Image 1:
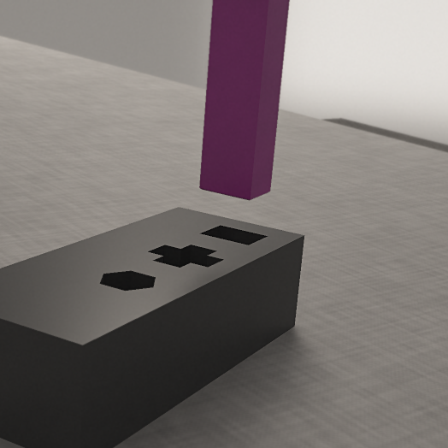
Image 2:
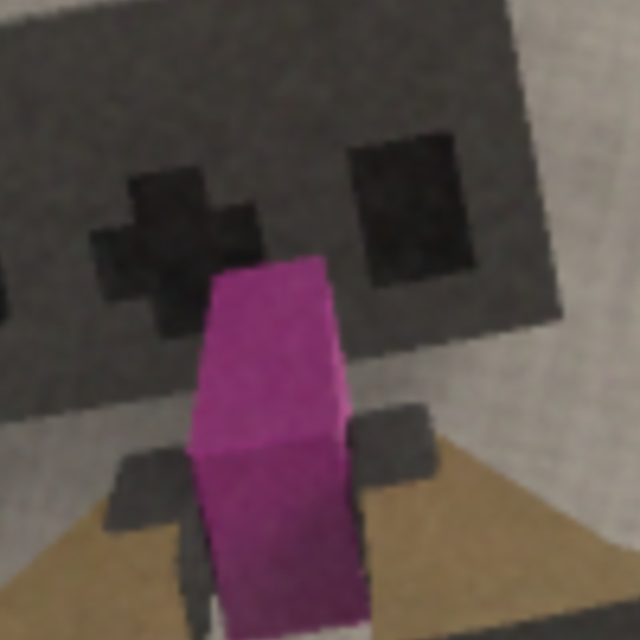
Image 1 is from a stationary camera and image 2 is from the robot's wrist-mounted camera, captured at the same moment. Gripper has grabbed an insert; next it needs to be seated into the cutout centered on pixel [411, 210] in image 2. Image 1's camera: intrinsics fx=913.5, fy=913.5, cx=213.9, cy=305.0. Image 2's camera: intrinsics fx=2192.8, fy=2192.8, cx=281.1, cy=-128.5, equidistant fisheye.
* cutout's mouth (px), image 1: [233, 234]
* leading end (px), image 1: [234, 191]
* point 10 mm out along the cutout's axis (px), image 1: [236, 198]
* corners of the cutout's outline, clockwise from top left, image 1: [199, 233], [220, 225], [268, 236], [248, 245]
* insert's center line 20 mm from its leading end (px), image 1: [241, 109]
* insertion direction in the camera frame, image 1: [-0.07, 0.93, 0.36]
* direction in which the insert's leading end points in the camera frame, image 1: [-0.08, 0.92, 0.38]
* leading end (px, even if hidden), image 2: [282, 335]
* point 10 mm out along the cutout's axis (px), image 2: [419, 223]
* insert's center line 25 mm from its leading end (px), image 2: [282, 396]
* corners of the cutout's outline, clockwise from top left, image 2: [345, 149], [451, 129], [477, 269], [371, 290]
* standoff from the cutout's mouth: 16.2 mm
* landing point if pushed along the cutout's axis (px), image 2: [280, 306]
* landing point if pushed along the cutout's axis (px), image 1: [229, 253]
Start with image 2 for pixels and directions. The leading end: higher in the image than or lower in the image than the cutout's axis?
lower
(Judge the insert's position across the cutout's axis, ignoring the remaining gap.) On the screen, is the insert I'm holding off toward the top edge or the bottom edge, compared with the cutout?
bottom
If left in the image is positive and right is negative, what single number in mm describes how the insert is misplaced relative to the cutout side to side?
+13.6 mm
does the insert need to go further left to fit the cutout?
no
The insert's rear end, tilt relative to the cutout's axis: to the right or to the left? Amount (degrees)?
1° left
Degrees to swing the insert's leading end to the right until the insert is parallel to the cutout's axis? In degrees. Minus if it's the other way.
-1
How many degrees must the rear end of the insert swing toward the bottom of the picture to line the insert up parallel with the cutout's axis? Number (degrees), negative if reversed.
-1
